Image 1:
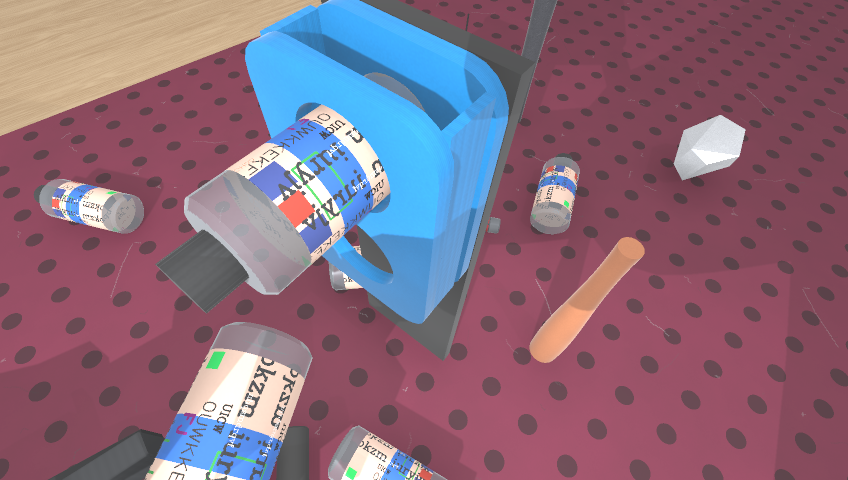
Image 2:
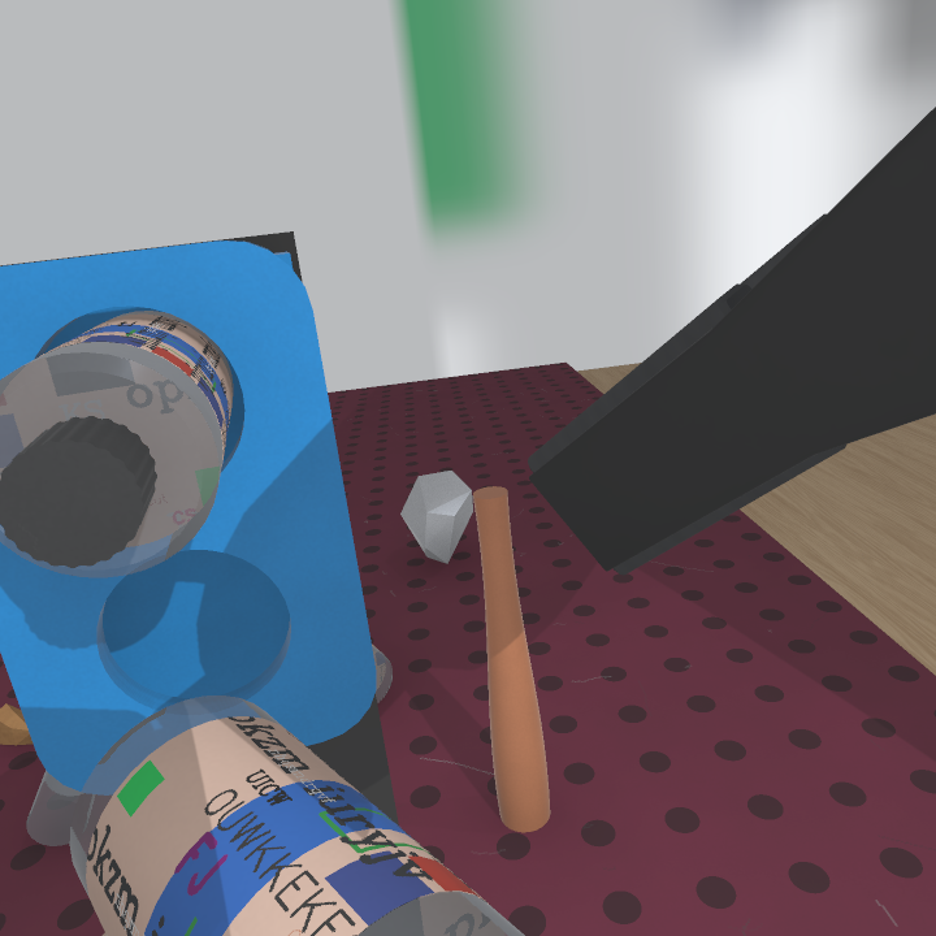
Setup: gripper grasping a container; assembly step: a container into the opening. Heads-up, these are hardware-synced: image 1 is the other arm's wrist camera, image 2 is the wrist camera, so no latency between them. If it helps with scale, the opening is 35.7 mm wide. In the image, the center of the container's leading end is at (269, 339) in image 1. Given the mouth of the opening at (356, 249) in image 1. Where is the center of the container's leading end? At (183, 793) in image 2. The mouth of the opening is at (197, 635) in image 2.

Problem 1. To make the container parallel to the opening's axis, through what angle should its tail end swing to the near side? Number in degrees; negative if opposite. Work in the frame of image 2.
-10
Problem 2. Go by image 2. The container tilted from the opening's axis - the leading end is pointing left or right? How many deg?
25° left
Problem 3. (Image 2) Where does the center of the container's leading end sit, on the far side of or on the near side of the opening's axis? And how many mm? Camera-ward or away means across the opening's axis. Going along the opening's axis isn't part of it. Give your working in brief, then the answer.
Image 2: leading end at (183, 793), opening at (197, 635)
Image 1: leading end at (269, 339), opening at (356, 249)
Let g be the gap along the axis, d the offset away from image 2's camera, and s the offset to the right in image 2
s ≈ 1.5 mm
In image 2 it looks 22.0 mm out along the axis: 0.48 g + 0.88 d - 0.01 s = 22.0
In image 1 it looks 41.0 mm out along the axis: 0.94 g + 0.34 d - 0.04 s = 41.0
Solving: g = 43.1 mm, d = 1.5 mm
So: 1.5 mm to the far side
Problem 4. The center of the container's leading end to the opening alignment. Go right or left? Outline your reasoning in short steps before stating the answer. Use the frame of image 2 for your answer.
Leading end at (183, 793), opening at (197, 635)
Gap along the axis ≈ 43.1 mm
Pushed straight in, it lands at (204, 643)
Its miss has a component of 8.1 px right
Scale that way ≈ 5.41 px/mm
Offset = 8.1 / 5.41 = 1.5 mm
So: left
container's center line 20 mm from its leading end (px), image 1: (242, 401)
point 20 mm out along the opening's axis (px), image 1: (317, 286)
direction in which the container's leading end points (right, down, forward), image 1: [0.20, -0.81, 0.55]
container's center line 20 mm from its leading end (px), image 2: (245, 871)
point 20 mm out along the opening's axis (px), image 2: (188, 692)
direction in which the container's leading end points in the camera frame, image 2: [-0.66, -0.16, 0.74]
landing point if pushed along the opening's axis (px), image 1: (359, 253)
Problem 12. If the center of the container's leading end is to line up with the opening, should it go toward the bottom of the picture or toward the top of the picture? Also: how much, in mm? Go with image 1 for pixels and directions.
1.7 mm up
